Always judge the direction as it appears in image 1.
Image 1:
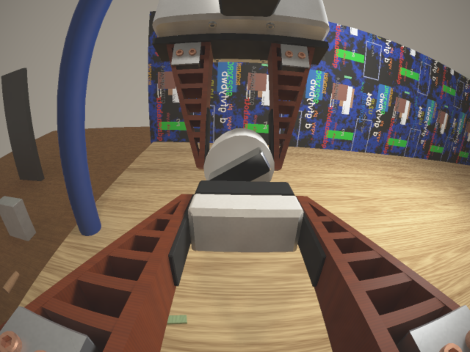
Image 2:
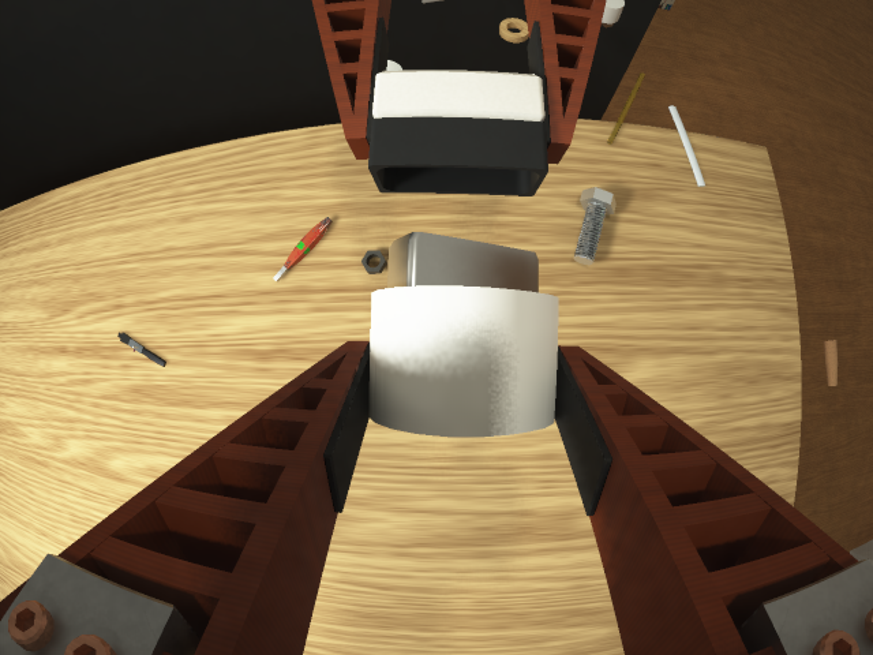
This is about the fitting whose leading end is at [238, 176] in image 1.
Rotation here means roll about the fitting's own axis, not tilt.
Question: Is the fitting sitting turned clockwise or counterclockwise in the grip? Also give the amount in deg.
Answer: 31° counterclockwise
